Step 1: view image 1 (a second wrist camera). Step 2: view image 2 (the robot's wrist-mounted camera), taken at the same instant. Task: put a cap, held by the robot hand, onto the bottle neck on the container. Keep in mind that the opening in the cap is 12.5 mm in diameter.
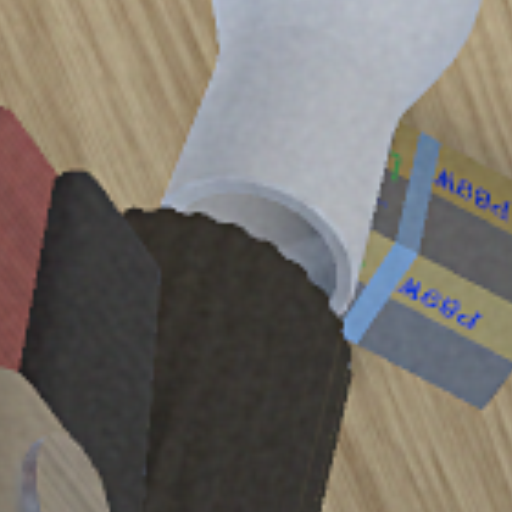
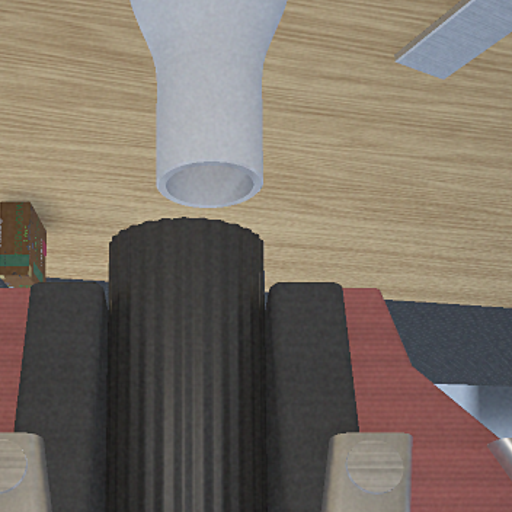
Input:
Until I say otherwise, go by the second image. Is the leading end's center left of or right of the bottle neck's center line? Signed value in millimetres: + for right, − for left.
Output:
-2.5
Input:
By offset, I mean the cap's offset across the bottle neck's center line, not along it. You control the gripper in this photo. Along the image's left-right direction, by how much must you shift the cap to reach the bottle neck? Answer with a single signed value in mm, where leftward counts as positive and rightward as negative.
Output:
-2.5 mm
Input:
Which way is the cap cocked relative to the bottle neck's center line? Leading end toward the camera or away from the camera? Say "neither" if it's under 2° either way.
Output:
neither
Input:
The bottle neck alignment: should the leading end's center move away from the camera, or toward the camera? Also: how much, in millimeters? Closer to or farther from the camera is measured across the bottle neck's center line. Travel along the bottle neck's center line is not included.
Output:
0.1 mm away
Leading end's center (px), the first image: (192, 334)
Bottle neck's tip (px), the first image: (252, 260)
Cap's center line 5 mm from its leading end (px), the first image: (161, 425)
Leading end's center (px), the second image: (186, 248)
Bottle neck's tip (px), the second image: (209, 186)
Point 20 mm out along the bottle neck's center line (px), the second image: (210, 372)
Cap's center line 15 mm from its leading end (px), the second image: (186, 389)
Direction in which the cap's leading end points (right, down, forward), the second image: [0.00, -0.99, 0.11]
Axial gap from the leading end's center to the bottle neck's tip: 6.8 mm
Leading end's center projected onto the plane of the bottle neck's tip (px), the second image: (186, 186)
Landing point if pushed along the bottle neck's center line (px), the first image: (229, 226)
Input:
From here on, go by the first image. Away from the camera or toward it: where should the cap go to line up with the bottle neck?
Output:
Away from it
